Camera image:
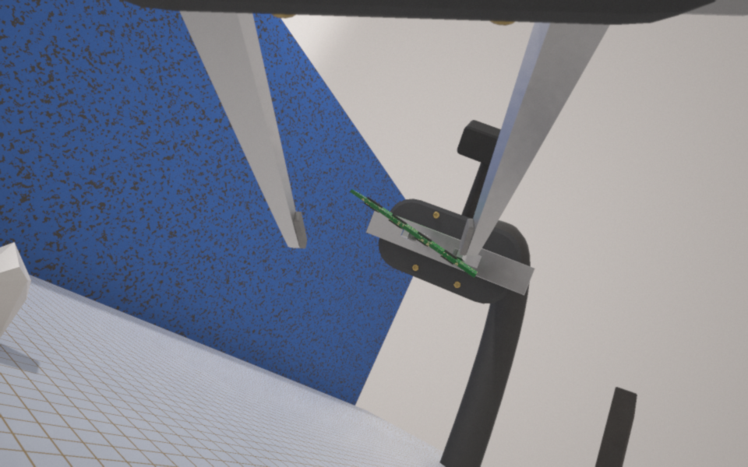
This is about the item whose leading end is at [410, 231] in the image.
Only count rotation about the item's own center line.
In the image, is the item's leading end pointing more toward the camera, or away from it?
toward
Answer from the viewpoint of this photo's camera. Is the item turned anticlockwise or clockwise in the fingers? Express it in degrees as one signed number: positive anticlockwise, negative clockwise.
-13
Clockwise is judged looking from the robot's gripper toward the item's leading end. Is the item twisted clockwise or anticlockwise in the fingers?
anticlockwise
